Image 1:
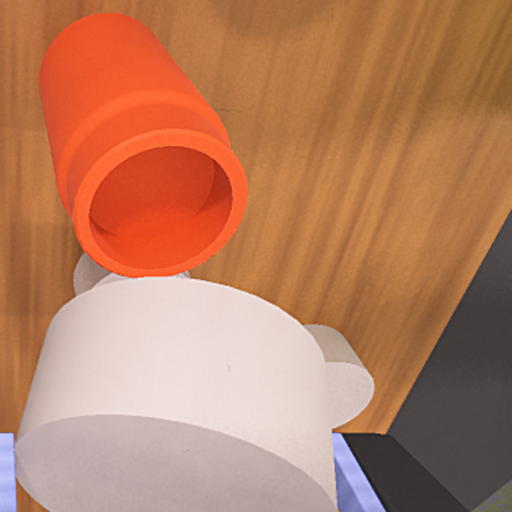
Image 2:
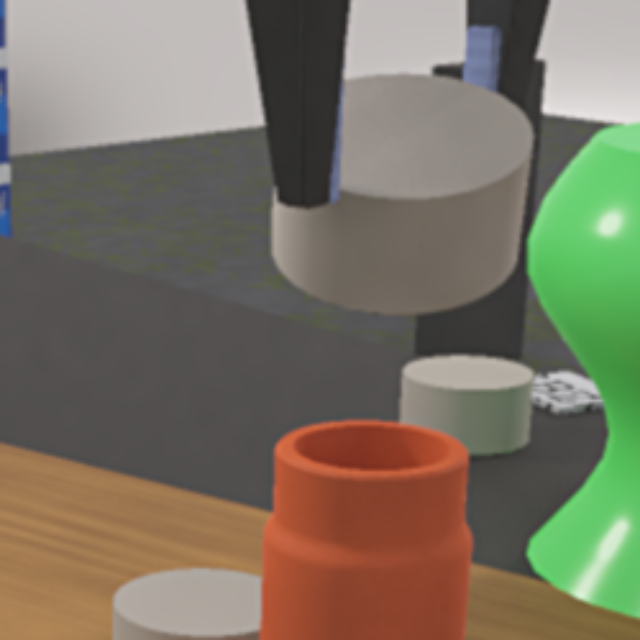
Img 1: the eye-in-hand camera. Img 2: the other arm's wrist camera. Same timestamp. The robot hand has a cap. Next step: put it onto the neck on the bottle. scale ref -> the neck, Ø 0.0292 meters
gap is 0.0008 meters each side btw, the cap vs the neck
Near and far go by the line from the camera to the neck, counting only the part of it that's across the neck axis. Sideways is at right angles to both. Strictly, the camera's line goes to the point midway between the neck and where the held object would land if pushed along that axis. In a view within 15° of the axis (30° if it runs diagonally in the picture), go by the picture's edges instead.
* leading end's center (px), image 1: (175, 366)
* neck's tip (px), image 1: (159, 211)
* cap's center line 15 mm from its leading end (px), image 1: (163, 472)
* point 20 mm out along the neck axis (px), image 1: (191, 283)
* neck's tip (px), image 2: (371, 447)
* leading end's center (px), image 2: (393, 247)
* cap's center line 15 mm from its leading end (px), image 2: (401, 154)
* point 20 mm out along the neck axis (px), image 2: (378, 319)
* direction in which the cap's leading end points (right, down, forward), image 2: [0.07, 0.73, 0.68]
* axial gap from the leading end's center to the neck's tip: 32.0 mm
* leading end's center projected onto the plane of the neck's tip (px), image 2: (381, 459)
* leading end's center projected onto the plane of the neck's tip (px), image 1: (130, 235)
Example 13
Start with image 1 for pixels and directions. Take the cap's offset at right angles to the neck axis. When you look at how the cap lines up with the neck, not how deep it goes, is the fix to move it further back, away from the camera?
No
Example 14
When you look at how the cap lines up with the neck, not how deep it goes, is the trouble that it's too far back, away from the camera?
Yes
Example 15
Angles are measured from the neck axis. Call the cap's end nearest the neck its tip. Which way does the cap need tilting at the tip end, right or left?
Left
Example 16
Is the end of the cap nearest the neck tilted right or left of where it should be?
right
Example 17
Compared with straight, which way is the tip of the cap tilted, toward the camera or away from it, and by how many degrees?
Toward the camera, 4°
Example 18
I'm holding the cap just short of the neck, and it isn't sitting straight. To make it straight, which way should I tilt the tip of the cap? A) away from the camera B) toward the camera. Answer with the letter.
A
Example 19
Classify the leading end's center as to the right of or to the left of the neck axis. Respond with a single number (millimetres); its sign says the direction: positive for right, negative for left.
-5.9
